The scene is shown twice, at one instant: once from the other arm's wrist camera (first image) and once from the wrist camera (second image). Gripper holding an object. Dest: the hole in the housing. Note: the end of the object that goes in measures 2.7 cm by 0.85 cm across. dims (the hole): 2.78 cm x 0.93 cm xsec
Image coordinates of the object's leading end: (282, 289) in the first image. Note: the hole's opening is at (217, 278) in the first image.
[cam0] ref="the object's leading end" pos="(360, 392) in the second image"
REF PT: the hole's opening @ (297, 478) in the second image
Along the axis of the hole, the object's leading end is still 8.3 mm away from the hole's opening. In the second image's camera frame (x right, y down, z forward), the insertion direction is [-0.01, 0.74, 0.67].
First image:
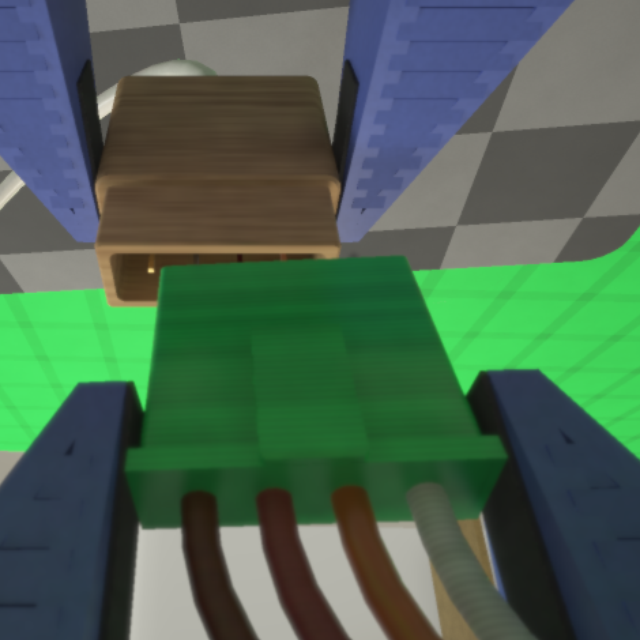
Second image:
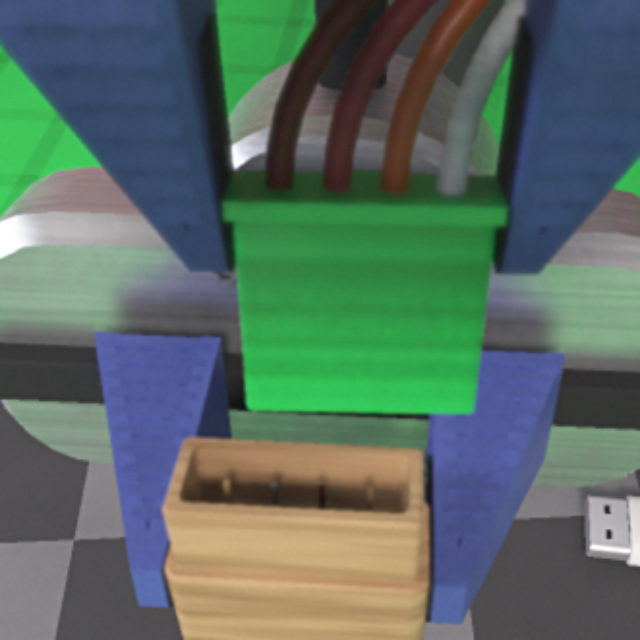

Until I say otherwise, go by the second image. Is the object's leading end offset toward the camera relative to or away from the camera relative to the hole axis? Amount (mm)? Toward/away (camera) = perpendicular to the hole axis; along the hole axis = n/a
away, 6.1 mm
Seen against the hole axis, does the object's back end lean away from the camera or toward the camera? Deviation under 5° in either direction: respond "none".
away
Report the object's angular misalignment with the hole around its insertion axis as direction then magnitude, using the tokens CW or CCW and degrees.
CCW 3
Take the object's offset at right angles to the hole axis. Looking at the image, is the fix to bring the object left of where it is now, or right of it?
The fix is to bring it left.
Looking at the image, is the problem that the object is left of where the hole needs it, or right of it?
It's right of it.
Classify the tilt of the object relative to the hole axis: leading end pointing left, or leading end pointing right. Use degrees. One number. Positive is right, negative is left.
-1
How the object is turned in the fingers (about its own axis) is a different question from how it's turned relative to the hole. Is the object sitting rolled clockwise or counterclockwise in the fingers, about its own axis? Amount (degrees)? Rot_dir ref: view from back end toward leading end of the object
0°
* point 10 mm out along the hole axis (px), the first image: (217, 338)
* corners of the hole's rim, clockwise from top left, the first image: (108, 253), (327, 253), (317, 301), (117, 301)
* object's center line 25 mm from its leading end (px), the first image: (309, 483)
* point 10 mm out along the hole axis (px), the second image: (293, 421)
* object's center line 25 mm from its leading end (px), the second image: (365, 198)
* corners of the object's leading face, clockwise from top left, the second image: (254, 371), (467, 375), (474, 415), (246, 411)
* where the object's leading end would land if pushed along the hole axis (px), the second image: (360, 439)
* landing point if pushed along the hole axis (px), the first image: (277, 239)
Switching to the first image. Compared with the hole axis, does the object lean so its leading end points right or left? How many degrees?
left, 1°
